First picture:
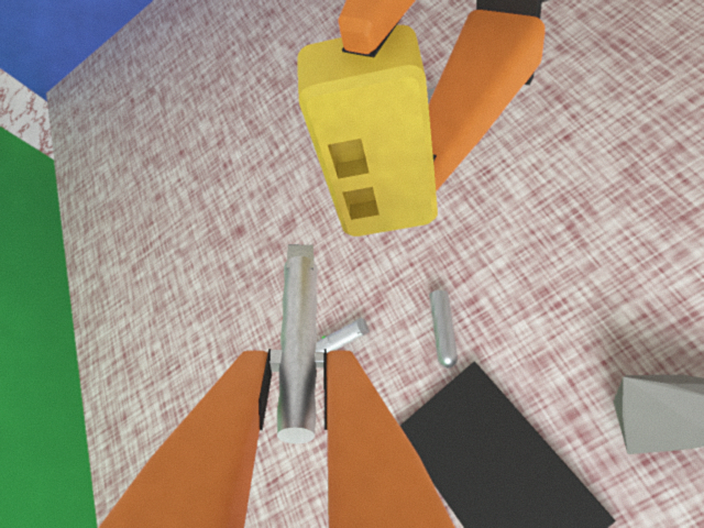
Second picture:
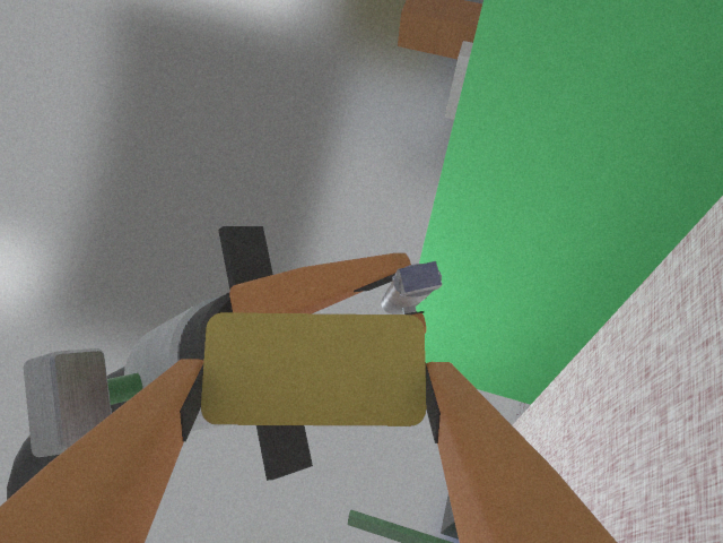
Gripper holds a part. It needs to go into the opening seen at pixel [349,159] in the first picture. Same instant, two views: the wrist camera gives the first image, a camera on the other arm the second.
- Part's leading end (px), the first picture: (301, 255)
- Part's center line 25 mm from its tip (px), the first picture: (299, 328)
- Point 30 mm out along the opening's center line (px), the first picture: (358, 259)
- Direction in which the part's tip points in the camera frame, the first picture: [-0.02, -0.84, 0.54]
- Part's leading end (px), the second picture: (420, 276)
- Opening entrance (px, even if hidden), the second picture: (297, 349)
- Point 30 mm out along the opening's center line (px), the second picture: (304, 358)
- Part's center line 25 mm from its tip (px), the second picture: (409, 290)
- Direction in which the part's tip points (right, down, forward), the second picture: [0.04, -0.18, -0.98]
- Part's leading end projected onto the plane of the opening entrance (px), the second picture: (420, 276)
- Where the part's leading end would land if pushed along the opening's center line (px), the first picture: (301, 252)
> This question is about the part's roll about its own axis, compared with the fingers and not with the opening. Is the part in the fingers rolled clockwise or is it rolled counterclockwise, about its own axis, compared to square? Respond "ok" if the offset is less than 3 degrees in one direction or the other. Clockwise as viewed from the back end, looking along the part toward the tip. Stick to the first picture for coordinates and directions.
ok
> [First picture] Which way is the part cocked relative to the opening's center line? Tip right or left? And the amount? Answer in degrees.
2.7 degrees right
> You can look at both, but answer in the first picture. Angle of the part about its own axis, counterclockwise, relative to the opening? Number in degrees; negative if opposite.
-13.4
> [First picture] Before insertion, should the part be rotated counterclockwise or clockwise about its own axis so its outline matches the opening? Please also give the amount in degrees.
13.4 degrees counterclockwise
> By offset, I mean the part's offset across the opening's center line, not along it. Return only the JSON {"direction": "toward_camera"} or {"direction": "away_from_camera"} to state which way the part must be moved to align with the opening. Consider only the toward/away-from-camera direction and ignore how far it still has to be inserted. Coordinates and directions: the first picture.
{"direction": "toward_camera"}
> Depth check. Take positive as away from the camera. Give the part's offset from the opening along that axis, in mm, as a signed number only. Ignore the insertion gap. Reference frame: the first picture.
+39
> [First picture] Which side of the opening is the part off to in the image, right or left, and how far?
Left, 15 mm
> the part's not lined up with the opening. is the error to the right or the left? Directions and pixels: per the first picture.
to the left
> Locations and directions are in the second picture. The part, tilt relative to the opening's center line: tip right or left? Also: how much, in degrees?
0.8 degrees right
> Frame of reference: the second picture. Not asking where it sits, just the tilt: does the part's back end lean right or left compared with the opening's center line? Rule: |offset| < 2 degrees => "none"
none
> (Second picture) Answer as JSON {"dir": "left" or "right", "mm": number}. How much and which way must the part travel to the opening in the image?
{"dir": "left", "mm": 36}
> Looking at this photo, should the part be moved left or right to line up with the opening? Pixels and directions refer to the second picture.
It should be moved left.
